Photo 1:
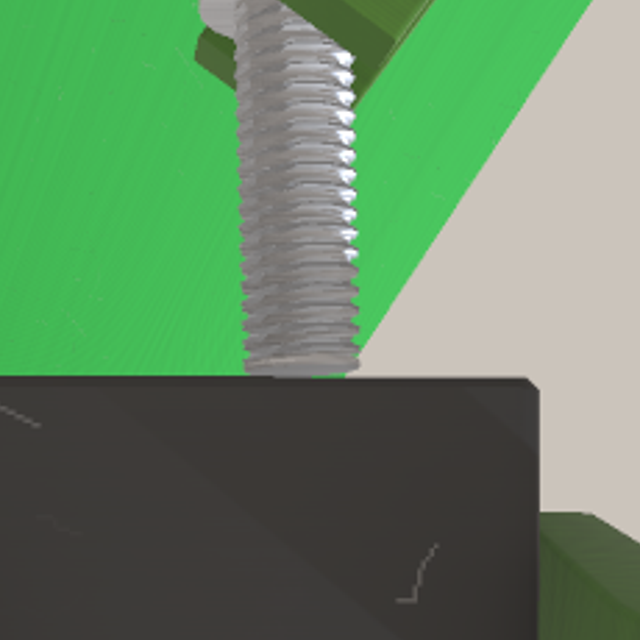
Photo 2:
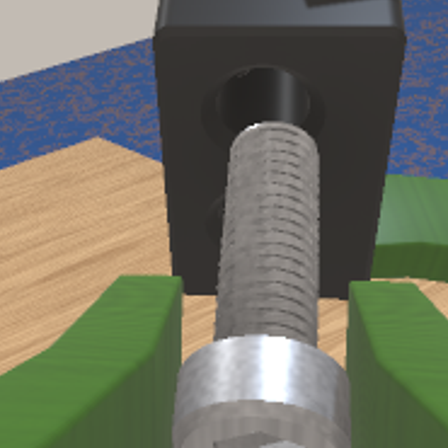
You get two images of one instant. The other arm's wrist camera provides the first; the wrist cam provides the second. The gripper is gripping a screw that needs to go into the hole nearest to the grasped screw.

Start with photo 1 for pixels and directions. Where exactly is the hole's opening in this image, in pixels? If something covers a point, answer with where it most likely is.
(347, 391)
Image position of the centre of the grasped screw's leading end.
(301, 370)
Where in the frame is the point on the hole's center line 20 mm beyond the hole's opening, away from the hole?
(347, 192)
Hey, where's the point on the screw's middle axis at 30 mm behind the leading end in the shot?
(294, 70)
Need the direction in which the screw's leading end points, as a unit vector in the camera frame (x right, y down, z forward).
[0.02, 1.00, -0.02]
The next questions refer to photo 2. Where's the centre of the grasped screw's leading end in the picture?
(274, 152)
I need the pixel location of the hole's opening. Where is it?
(262, 115)
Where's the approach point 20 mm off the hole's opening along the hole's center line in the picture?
(259, 225)
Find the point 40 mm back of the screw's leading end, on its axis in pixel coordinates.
(261, 412)
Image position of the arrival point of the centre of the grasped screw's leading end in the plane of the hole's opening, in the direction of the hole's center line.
(274, 143)
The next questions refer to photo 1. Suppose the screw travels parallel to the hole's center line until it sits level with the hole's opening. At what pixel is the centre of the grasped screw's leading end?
(301, 389)
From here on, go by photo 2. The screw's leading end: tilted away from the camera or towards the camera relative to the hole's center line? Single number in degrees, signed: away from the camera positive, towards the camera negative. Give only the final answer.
-1
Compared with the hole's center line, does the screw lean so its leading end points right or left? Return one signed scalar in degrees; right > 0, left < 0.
1
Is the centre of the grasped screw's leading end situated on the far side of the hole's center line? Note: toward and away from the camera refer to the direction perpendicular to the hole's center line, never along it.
Yes
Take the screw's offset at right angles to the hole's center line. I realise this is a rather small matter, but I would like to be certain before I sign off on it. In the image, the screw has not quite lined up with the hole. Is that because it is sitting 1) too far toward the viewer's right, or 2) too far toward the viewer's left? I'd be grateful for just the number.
1
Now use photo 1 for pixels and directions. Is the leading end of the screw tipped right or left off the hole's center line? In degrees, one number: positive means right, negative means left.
1
